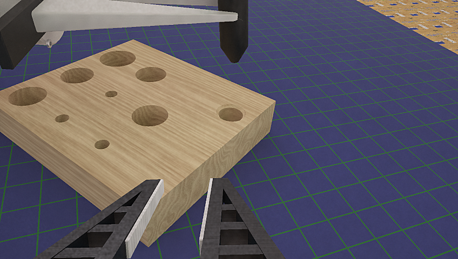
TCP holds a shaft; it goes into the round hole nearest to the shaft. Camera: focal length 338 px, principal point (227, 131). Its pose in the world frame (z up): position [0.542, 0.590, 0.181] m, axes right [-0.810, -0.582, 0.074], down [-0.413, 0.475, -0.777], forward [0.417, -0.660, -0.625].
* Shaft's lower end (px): (234, 61)
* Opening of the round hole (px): (231, 112)
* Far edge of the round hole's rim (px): (231, 105)
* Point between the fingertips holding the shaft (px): (236, 9)
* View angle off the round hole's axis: 55 degrees
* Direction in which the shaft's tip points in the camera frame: [0.04, 0.78, 0.62]
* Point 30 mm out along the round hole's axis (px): (234, 77)
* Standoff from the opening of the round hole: 43.0 mm
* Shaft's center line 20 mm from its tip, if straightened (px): (237, 32)
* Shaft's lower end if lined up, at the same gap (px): (236, 61)
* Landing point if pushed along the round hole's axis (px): (229, 112)

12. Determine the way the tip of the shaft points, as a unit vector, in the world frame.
[-0.10, -0.06, -0.99]

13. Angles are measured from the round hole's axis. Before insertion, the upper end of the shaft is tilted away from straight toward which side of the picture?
Left

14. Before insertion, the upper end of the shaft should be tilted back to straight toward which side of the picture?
Right

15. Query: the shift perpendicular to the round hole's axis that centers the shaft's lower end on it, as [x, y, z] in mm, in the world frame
[-0.9, -0.5, 0.0]
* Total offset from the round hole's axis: 1.0 mm
